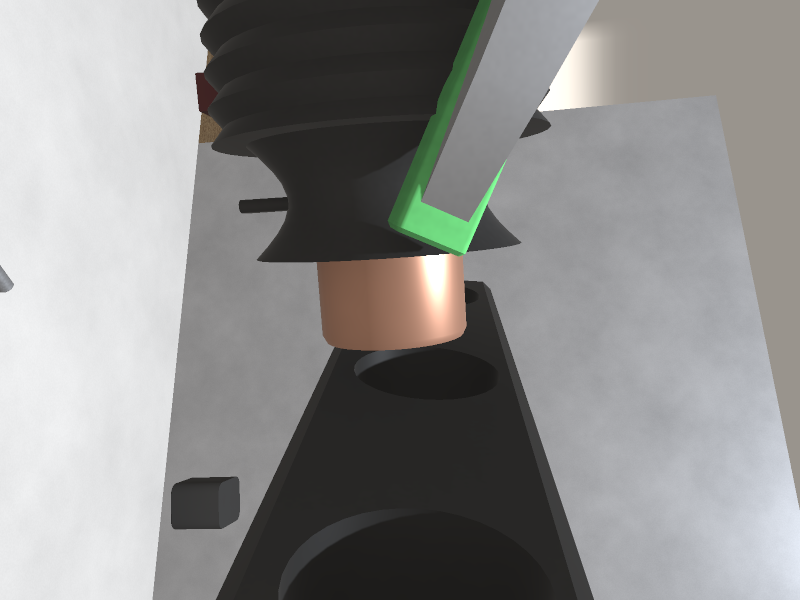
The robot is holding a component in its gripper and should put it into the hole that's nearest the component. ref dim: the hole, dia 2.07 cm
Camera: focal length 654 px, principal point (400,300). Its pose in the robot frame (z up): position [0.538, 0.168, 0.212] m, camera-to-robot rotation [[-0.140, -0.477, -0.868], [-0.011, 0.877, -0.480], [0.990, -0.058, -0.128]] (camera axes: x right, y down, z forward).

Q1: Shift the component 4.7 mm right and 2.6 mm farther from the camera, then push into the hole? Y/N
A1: No. Tilt the component's tail end 6.7° right and 7.1° closer to the camera, pivoting on its leading end. Then make that move, and slide it straight in.

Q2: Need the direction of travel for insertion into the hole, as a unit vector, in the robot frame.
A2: [-0.68, 0.72, -0.14]

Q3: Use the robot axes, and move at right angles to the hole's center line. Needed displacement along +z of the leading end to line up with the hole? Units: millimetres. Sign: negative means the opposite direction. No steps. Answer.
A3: 4.4
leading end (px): (395,335)
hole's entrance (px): (426,370)
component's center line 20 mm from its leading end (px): (385,187)
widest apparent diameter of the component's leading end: 136 px
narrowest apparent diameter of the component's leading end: 25 px
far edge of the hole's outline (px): (426,346)
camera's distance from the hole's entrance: 9.4 cm
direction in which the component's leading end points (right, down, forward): [0.07, 0.99, 0.13]
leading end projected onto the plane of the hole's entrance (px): (393,375)
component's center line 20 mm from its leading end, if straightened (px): (402,187)
